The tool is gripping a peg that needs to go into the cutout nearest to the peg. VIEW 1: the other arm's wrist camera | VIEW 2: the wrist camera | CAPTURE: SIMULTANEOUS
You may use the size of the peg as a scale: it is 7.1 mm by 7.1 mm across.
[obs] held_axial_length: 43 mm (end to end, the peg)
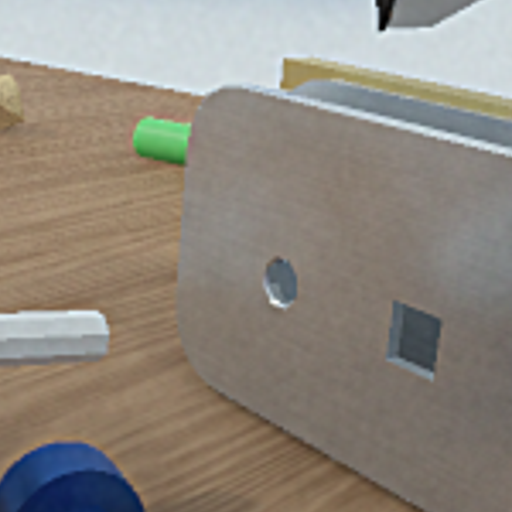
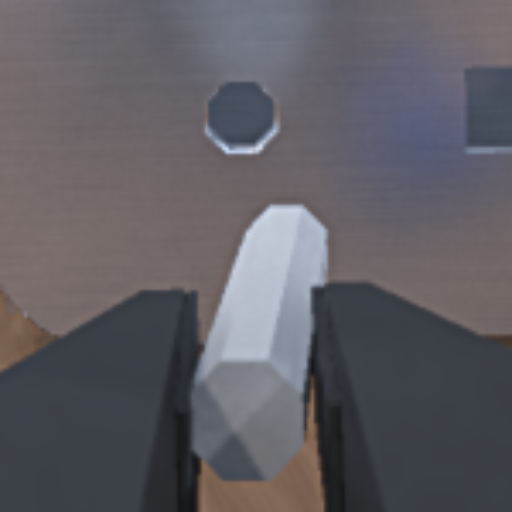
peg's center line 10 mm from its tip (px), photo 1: (36, 338)
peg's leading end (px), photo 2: (286, 247)
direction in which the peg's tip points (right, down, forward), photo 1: [0.87, -0.03, 0.50]
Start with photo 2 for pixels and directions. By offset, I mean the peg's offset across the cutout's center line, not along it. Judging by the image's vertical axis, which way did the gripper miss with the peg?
Down
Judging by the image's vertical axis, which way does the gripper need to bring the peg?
Up
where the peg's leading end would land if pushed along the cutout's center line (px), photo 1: (294, 300)
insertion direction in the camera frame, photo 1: [0.83, -0.14, 0.55]
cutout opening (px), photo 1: (280, 282)
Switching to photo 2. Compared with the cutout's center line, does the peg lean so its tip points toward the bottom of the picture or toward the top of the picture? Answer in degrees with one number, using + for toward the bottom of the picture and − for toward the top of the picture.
5
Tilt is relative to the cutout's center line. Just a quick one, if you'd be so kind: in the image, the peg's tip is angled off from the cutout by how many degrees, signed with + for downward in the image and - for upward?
+5°
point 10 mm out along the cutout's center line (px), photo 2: (241, 139)
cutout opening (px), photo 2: (241, 116)
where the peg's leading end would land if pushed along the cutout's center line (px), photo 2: (275, 134)
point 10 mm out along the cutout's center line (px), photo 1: (234, 289)
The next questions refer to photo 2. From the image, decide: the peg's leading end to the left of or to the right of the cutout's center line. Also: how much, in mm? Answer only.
right, 3.9 mm
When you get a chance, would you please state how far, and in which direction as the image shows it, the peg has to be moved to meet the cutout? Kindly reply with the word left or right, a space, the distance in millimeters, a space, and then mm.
left 3.9 mm
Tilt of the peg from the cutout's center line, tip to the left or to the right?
right
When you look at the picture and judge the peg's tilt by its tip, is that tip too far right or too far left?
The tip is too far right.
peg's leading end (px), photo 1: (97, 336)
